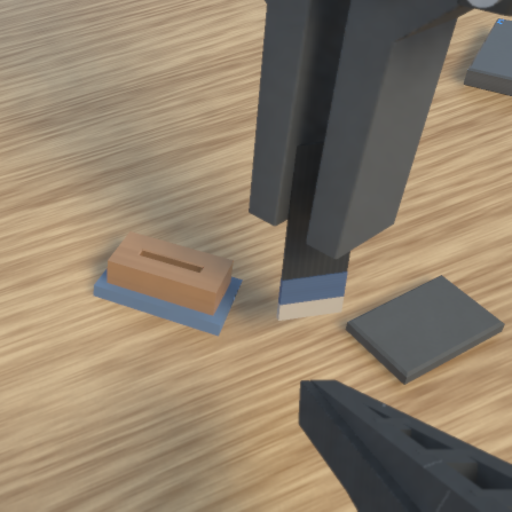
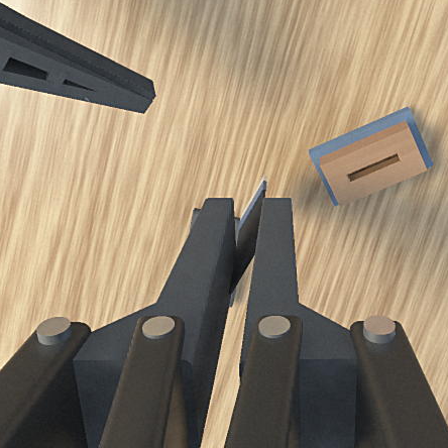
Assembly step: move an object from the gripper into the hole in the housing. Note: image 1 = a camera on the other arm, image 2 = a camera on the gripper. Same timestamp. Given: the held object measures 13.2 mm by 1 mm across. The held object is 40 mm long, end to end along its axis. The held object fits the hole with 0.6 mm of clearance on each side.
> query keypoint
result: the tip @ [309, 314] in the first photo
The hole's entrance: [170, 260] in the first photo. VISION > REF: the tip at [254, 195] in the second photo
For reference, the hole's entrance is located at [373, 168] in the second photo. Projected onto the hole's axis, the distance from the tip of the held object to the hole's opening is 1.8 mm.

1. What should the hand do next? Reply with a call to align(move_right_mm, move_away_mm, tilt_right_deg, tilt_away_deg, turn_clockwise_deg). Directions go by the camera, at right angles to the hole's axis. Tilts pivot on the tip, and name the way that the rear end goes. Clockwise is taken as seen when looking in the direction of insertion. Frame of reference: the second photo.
align(32.0, -6.5, -2, 2, 35)
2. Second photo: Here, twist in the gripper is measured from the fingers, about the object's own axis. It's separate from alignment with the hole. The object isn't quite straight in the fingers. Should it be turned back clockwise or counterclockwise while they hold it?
It should be turned back counterclockwise, 30 degrees.
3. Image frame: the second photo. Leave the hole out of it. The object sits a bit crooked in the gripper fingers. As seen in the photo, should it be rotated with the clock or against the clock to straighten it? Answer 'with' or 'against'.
against
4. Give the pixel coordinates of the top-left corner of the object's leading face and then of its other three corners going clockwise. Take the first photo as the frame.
[276, 317], [339, 308], [341, 311], [278, 320]
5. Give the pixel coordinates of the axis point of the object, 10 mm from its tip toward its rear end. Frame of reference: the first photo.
[314, 275]
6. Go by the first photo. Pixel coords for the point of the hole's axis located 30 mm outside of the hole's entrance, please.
[180, 143]
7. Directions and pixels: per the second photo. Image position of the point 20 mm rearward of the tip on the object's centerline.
[249, 228]
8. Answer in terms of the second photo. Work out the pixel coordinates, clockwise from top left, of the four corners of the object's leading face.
[264, 174], [267, 176], [244, 216], [240, 214]
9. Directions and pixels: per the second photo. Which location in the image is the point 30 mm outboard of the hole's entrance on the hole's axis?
[387, 220]
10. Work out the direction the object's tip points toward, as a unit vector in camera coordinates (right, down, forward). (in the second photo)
[-0.03, -0.32, 0.95]
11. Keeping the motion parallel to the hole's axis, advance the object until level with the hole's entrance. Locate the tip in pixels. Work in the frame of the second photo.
[254, 193]
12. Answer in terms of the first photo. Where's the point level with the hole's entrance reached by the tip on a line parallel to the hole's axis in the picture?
[307, 321]
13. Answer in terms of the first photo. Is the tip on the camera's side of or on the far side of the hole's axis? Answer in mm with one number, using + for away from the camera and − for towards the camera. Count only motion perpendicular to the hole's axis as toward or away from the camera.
-13.0
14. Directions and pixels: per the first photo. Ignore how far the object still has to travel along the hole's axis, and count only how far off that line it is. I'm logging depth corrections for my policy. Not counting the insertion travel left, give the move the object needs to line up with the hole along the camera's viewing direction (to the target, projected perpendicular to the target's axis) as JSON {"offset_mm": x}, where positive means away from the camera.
{"offset_mm": 13.0}
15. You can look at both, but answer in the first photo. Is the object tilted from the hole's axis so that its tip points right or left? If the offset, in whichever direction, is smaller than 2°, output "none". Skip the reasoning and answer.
right
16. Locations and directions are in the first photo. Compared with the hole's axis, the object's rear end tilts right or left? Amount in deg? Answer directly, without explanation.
3° left
